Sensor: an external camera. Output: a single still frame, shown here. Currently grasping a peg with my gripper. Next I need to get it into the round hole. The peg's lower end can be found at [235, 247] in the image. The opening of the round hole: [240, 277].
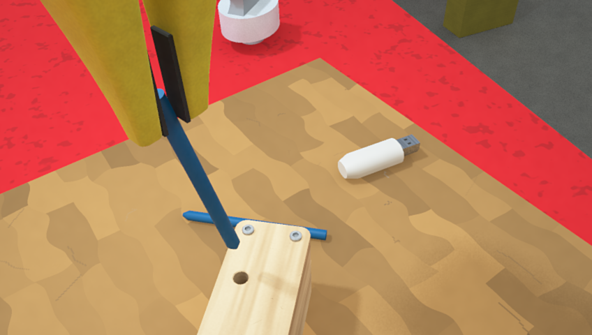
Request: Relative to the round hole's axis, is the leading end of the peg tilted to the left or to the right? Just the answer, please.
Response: right

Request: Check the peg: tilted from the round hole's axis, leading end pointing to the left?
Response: no

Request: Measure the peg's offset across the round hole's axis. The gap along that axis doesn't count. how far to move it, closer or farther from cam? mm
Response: closer, 2.4 mm

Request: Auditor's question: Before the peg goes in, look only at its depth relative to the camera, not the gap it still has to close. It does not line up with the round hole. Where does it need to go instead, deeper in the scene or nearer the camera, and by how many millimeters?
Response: Nearer the camera, 2.4 mm

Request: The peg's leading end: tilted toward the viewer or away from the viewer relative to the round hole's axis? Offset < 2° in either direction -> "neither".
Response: away

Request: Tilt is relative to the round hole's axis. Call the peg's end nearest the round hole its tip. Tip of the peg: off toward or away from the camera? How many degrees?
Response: Away, 3°

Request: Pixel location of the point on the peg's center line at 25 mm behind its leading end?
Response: [213, 205]

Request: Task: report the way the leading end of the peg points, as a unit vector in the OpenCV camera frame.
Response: [0.20, 0.64, 0.74]

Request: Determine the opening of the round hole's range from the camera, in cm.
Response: 20.3 cm

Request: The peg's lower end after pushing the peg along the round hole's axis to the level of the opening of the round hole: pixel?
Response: [239, 272]
